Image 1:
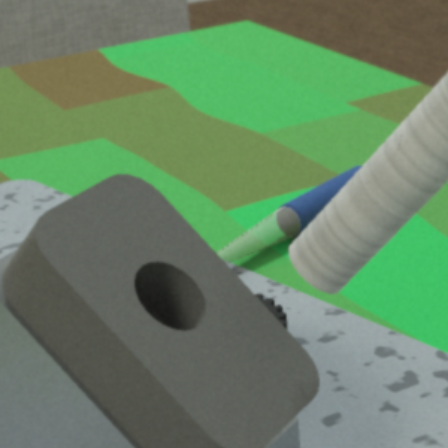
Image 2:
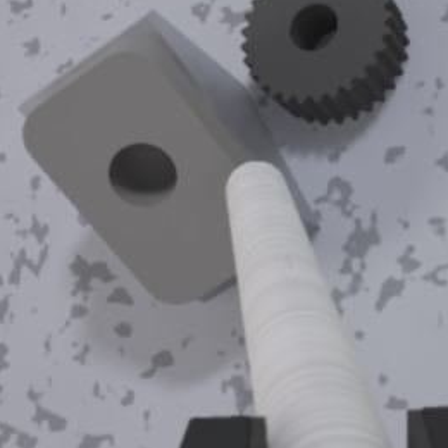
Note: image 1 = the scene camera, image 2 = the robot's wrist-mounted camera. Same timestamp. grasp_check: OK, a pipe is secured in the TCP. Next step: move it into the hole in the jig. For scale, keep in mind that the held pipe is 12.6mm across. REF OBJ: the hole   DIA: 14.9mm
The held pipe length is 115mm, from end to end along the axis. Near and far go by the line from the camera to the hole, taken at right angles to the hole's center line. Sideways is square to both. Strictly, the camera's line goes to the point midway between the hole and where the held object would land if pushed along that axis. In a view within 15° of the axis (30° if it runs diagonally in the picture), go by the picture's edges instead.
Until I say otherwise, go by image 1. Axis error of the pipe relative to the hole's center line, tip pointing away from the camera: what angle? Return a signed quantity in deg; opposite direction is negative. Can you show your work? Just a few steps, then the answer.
Tip at (315, 267)
30 mm back along its center line: (423, 153)
If it were straight, that would be at (418, 164)
The difference has a component of 12.9 px farther from the camera
At about 3.01 px/mm, that's 12.9 / 3.01 = 4.3 mm
Its rear end leans asin(4.3 / 30) = 8° that way, so its tip points closer to the camera
Answer: -8

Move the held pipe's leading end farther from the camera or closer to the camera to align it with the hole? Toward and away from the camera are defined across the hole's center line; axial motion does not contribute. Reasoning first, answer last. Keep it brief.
Image 1: tip at (315, 267), hole at (170, 295)
Image 2: tip at (256, 190), hole at (142, 175)
Let g be the gap along the axis, d the offset away from image 1's camera, and s the offset to the right in image 1
s ≈ 15.8 mm
In image 1 it looks 21.7 mm out along the axis: 0.74 g + 0.67 d - 0.03 s = 21.7
In image 2 it looks -5.9 mm out along the axis: 0.38 g - 0.84 d + 0.38 s = -5.9
Solving: g = 12.2 mm, d = 19.7 mm
Answer: closer

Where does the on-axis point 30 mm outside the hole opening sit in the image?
(261, 192)

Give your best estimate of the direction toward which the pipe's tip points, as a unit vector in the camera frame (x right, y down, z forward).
[-0.57, 0.56, 0.60]

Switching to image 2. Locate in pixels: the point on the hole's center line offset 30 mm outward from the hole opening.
(118, 231)

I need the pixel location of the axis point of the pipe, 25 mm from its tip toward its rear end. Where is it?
(266, 227)

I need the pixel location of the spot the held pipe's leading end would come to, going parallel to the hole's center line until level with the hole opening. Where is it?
(258, 170)

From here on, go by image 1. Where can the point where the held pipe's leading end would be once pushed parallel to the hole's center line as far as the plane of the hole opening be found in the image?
(279, 304)

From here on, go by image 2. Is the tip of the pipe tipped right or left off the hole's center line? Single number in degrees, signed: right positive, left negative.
-4
